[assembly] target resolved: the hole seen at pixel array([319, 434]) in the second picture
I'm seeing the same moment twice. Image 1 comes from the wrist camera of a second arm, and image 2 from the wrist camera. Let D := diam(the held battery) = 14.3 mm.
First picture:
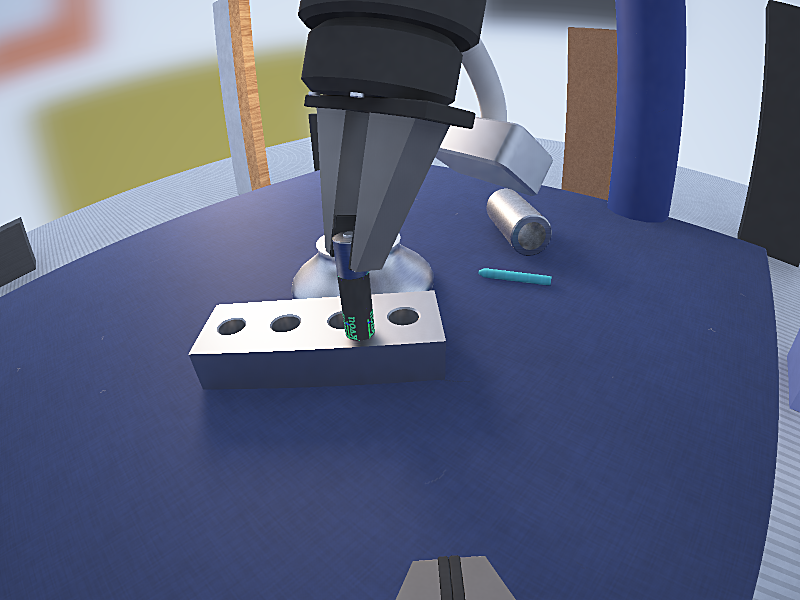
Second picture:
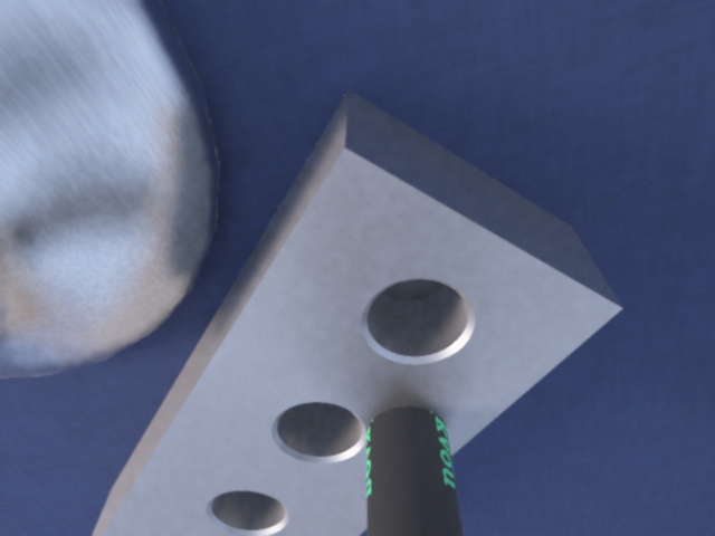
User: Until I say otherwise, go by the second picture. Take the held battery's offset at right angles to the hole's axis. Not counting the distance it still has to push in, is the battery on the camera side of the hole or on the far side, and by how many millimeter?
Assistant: On the camera side, 1.0 mm.
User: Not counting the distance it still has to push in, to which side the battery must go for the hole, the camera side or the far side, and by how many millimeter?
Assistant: To the far side, 1.0 mm.
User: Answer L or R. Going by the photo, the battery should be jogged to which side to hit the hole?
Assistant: L
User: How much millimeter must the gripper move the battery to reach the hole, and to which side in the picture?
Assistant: 15.6 mm to the left
